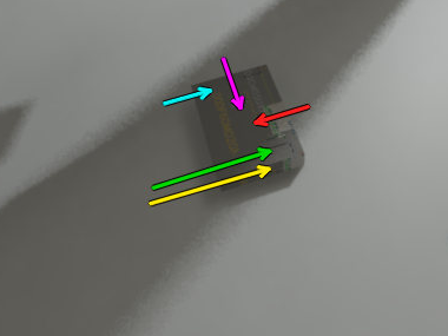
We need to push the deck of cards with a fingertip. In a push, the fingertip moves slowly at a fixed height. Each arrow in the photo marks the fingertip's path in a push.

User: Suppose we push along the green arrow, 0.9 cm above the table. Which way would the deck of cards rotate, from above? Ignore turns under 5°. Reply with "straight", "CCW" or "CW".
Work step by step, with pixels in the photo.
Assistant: The push goes from (153, 187) to (269, 151).
In the photo, it goes mostly right.
The center of mass is at (245, 123).
The push's line passes below the center of mass.
Pushing right, below the center of mass, turns it counterclockwise.
Answer: CCW
